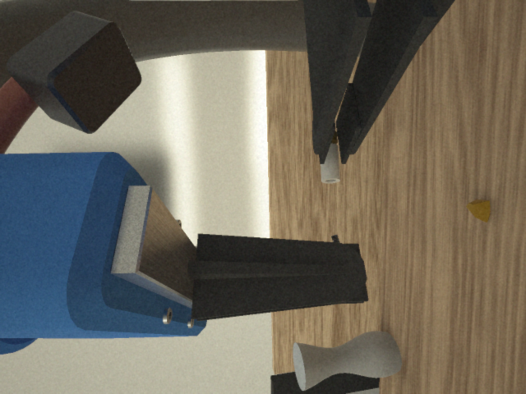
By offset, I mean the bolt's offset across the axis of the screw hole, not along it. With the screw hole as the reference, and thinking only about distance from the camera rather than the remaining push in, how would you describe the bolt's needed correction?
Closer to the camera

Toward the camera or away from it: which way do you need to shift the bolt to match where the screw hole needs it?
Toward

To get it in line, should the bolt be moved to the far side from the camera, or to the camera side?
To the camera side, 3.8 mm.
